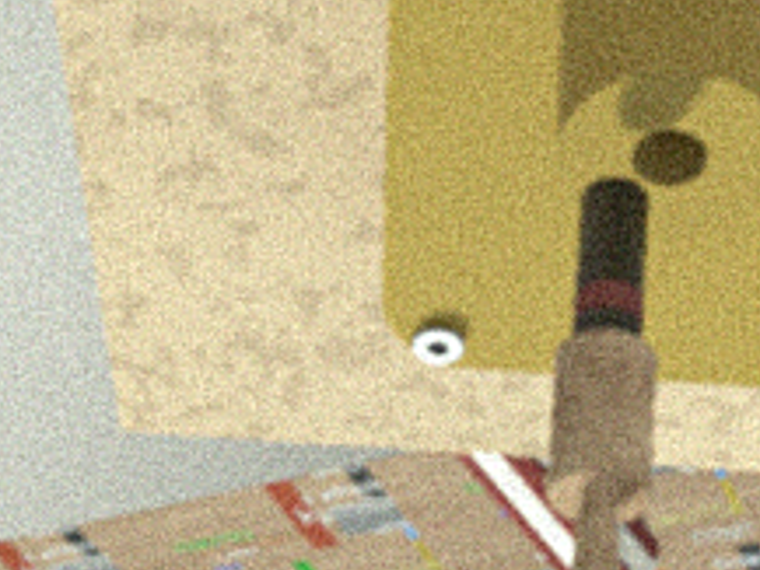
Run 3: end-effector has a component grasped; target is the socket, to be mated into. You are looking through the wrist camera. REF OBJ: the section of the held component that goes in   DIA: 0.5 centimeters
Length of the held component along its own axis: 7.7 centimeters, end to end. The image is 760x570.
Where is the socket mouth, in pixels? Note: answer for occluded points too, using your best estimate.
(669, 158)
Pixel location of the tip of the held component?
(614, 197)
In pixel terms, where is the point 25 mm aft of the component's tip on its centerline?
(598, 495)
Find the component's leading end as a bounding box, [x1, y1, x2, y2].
[580, 174, 649, 219]
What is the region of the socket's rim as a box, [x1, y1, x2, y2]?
[630, 129, 709, 186]
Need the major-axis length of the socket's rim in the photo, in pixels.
78 px
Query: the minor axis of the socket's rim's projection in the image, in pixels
56 px
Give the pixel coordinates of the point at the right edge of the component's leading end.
(649, 197)
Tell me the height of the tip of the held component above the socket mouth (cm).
0.4 cm
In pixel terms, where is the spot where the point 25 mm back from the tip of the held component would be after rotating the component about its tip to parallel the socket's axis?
(614, 478)
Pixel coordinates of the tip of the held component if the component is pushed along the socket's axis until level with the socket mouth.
(614, 157)
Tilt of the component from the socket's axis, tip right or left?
right
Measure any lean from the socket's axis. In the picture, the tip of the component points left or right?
right
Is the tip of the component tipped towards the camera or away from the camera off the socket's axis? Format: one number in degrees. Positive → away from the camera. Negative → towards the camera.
-4.5
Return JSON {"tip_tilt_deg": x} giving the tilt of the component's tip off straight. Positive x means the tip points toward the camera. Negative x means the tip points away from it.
{"tip_tilt_deg": 4.5}
